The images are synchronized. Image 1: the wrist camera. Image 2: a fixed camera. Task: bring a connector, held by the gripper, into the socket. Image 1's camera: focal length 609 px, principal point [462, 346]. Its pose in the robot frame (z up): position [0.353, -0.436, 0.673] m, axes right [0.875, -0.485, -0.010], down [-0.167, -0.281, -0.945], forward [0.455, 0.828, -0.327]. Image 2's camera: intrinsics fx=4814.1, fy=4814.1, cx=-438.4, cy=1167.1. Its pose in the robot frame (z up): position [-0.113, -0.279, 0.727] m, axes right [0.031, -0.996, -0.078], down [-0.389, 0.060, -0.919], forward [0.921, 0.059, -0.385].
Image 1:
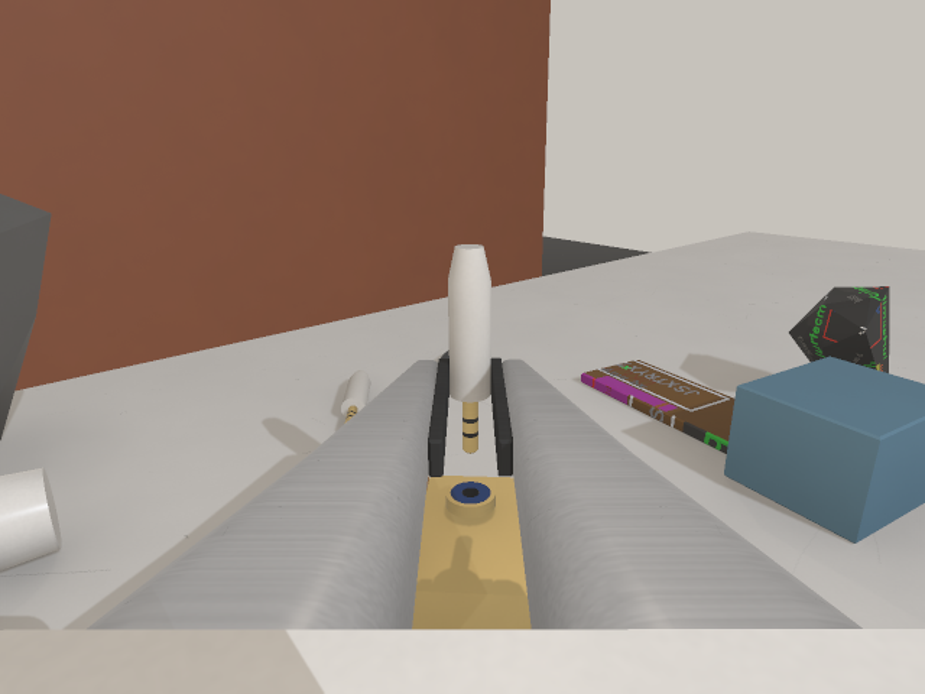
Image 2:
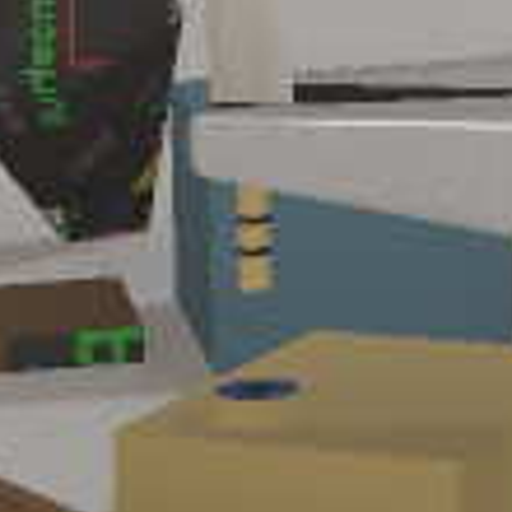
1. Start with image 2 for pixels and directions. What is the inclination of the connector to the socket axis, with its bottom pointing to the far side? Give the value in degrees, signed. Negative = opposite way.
0.0

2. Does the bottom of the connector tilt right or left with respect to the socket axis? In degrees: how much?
0.0°

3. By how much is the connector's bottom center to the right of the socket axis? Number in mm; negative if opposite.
0
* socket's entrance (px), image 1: [470, 492]
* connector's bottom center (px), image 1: [470, 450]
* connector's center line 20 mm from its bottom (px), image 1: [469, 368]
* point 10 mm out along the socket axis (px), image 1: [470, 454]
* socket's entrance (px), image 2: [256, 389]
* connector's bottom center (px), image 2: [255, 291]
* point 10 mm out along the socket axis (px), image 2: [254, 300]
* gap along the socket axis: 11 mm
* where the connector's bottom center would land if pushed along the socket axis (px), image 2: [257, 389]
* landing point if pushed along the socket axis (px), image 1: [470, 492]
